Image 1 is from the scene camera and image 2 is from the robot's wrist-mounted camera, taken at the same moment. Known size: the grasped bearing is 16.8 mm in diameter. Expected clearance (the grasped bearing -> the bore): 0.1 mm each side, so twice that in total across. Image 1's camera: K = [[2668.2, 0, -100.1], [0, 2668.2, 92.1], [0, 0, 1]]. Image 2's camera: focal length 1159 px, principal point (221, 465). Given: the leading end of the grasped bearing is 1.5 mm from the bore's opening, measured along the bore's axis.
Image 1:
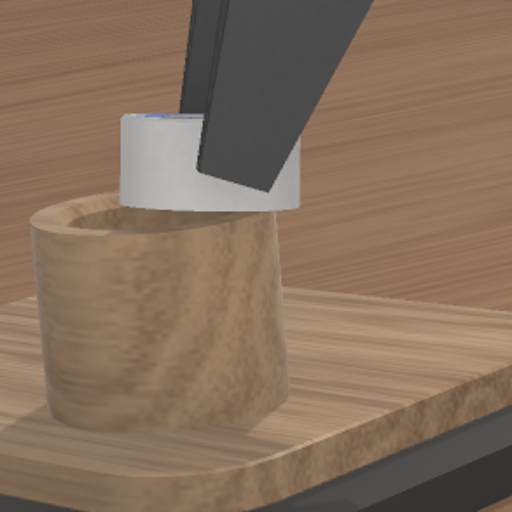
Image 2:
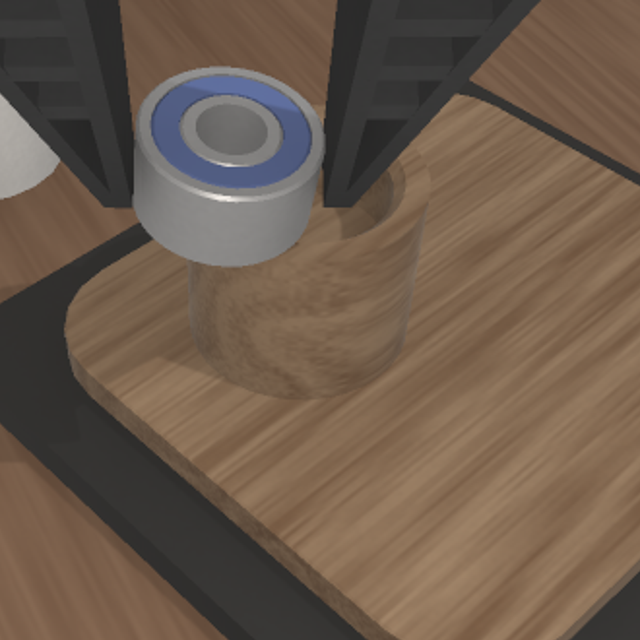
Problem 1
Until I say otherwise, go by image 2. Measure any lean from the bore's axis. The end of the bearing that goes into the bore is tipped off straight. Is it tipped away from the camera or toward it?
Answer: away
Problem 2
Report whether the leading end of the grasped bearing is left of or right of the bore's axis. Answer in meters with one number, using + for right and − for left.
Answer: -0.0081
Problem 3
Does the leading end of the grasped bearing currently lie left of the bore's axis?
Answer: yes
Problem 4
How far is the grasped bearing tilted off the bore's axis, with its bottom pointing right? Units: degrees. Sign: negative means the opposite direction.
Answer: -7
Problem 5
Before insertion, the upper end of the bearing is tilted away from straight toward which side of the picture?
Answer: Right
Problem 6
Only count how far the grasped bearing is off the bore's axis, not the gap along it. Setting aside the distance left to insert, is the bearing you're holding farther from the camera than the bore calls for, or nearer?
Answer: Nearer
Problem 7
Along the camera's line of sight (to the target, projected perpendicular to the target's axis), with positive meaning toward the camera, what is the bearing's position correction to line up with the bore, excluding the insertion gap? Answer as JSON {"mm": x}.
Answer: {"mm": -5.2}
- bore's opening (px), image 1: (151, 209)
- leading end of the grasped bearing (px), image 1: (209, 205)
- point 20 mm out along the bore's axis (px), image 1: (133, 6)
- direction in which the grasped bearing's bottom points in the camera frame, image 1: [-0.01, 1.00, 0.03]
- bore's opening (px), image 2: (307, 177)
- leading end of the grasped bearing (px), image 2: (221, 198)
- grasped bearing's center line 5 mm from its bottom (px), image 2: (227, 158)
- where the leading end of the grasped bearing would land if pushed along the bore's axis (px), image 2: (221, 210)
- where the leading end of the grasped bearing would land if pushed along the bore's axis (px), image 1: (210, 220)
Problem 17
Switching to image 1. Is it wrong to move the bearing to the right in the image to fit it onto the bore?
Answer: Yes
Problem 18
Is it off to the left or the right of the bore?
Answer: right
